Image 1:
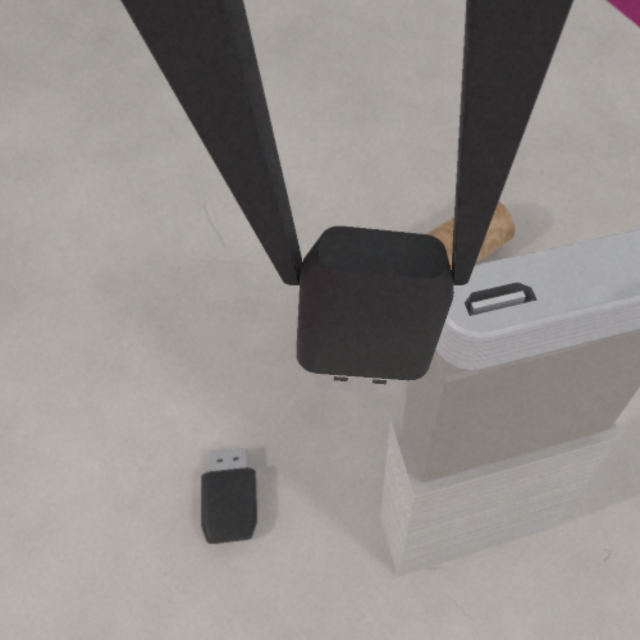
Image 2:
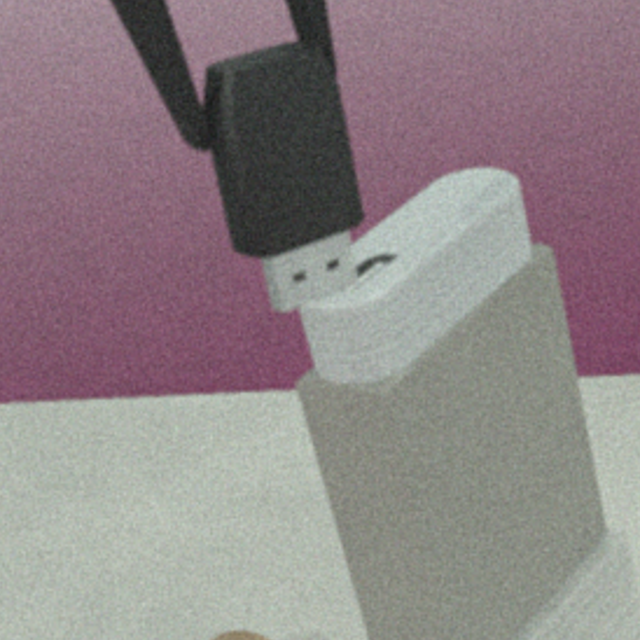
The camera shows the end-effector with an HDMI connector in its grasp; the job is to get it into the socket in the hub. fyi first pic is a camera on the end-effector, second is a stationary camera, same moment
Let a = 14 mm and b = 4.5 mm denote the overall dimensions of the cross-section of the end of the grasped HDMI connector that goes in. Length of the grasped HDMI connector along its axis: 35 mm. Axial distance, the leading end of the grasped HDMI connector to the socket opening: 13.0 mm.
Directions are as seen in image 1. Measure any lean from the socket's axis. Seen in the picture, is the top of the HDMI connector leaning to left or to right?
right
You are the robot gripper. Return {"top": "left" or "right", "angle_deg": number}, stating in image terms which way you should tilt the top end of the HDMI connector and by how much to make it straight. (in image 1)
{"top": "left", "angle_deg": 4}
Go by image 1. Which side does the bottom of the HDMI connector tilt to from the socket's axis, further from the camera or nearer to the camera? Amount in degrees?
2° nearer
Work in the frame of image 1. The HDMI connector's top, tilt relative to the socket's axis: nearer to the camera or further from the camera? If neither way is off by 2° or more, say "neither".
further
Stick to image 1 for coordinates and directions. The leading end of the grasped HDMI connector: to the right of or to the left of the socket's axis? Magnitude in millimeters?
22.4 mm left
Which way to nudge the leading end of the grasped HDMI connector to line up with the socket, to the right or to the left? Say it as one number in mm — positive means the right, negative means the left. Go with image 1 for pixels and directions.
+22.4
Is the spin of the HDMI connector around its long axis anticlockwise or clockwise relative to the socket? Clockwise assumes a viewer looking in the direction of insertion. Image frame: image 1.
clockwise
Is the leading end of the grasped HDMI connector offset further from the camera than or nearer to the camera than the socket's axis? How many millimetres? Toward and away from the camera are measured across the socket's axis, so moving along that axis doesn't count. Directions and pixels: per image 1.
30.4 mm nearer
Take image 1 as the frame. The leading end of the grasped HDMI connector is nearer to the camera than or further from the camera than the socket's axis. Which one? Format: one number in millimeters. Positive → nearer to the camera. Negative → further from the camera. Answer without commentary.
+30.4
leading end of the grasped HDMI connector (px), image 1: (358, 380)
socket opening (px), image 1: (499, 297)
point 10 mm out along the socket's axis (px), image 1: (507, 268)
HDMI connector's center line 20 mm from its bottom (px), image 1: (371, 314)
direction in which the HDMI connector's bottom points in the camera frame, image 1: [-0.16, 0.57, 0.81]
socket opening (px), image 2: (363, 272)
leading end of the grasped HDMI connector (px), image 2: (312, 296)
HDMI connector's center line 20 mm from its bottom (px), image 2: (284, 162)
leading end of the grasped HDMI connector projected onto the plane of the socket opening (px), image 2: (334, 375)
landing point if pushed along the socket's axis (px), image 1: (357, 413)
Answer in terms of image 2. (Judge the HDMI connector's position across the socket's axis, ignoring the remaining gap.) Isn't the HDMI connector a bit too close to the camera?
Yes
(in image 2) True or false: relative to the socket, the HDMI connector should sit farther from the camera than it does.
True
